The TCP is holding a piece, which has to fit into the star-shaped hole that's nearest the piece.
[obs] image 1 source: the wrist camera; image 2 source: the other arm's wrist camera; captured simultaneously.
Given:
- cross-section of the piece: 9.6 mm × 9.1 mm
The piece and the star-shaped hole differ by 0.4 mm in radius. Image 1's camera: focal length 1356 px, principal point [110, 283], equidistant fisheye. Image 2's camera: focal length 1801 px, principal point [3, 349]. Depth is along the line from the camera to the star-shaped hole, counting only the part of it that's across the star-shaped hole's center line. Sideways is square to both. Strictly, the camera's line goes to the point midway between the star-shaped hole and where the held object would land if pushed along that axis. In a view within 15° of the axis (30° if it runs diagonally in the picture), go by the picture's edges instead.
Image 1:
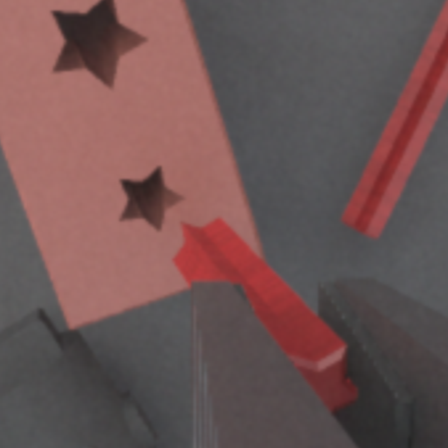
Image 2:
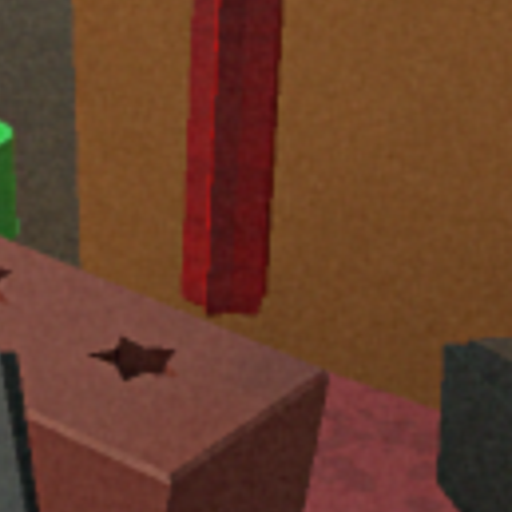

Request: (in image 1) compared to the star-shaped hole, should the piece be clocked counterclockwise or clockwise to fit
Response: counterclockwise

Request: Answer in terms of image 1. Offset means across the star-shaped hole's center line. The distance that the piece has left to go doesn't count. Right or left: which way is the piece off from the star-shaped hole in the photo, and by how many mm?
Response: Right, 4.4 mm

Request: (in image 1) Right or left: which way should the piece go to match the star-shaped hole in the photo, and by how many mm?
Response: Left, 4.4 mm

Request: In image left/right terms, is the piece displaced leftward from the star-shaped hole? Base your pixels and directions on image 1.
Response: No

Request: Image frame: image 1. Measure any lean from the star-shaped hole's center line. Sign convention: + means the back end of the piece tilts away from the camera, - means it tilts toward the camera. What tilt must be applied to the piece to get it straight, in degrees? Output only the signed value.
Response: +7.5

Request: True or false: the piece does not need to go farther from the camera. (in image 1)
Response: True

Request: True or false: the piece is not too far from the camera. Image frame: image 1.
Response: False

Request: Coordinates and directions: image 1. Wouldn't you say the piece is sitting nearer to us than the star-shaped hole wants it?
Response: No
